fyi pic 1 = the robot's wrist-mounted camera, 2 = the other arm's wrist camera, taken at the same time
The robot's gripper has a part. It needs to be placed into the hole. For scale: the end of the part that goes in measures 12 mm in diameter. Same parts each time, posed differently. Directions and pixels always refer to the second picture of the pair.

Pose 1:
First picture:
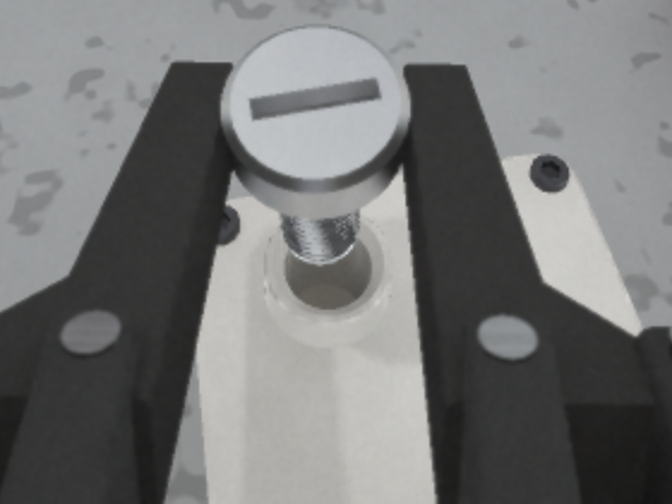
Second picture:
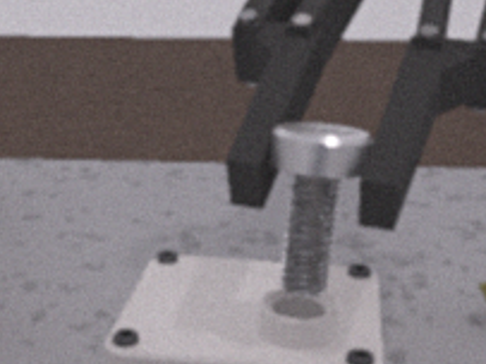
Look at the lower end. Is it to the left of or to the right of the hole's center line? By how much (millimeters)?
0.7 mm right
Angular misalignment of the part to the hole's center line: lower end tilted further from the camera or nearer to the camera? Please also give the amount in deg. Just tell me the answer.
7° nearer
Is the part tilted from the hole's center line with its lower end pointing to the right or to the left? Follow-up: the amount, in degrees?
3° left
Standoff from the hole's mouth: 5.3 mm

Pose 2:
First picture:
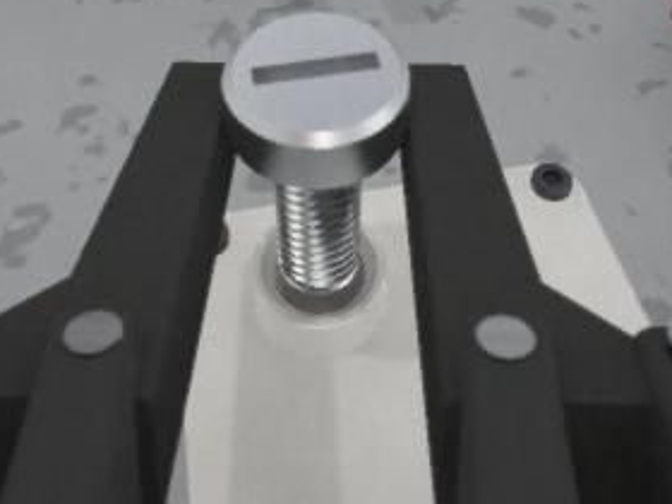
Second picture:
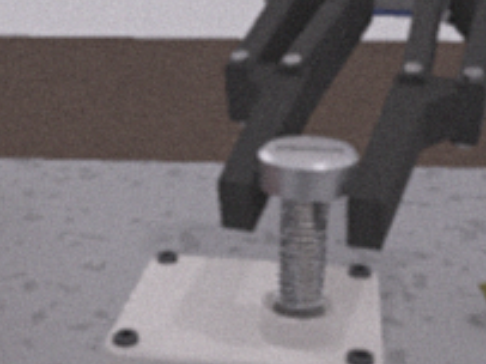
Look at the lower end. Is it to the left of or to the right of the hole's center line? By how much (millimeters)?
0.0 mm
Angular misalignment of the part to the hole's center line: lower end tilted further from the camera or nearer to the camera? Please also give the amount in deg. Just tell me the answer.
0°
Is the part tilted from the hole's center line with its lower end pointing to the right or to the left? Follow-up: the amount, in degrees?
0°
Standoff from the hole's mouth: 0.9 mm
